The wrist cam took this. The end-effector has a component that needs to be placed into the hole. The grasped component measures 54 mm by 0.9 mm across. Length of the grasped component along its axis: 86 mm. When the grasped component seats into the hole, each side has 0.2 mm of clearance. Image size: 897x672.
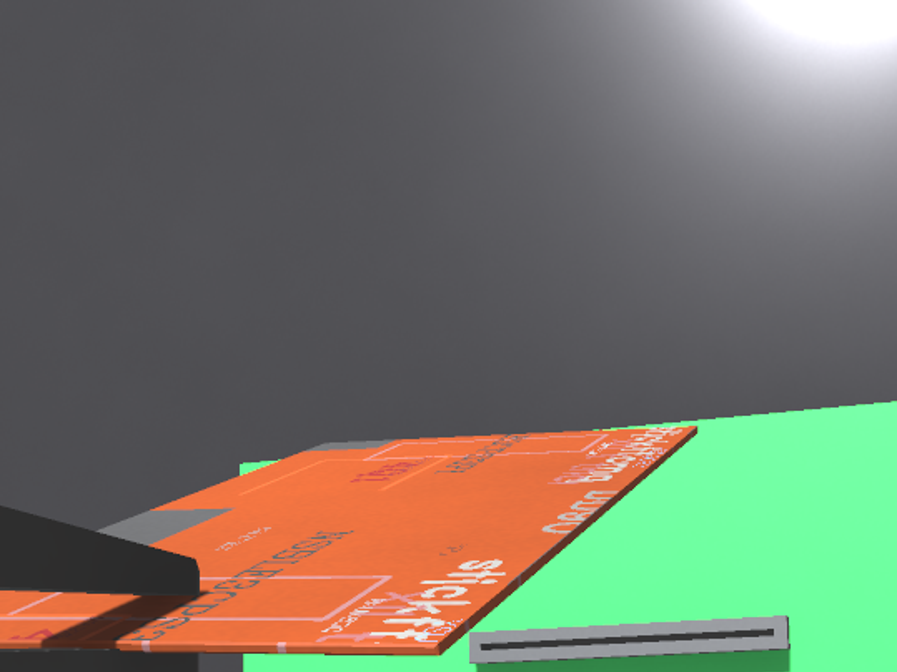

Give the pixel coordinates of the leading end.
(503, 437)

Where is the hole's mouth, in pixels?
(622, 639)

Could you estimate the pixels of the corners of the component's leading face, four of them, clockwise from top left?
(334, 442), (687, 426), (688, 432), (335, 448)

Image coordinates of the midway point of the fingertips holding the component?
(174, 620)

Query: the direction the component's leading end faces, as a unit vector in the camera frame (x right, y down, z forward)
[0.30, -0.32, 0.90]

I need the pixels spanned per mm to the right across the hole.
5.4

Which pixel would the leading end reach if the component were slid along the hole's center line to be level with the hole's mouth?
(602, 504)

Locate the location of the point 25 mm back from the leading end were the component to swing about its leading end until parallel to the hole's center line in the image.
(437, 394)

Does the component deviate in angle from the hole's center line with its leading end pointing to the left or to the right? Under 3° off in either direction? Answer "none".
right

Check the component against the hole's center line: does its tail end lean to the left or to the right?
left

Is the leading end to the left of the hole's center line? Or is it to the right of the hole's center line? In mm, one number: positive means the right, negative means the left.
-4

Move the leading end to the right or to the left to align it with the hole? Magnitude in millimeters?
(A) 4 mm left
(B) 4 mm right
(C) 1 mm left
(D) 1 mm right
B

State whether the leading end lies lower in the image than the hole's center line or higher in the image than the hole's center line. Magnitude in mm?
25 mm higher

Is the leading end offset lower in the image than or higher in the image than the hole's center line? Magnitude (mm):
25 mm higher

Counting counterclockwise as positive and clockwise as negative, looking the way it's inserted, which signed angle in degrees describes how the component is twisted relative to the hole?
-3°

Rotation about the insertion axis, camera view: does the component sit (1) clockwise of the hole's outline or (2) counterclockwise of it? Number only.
1

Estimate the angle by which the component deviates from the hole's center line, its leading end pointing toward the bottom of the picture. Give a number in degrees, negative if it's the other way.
-21
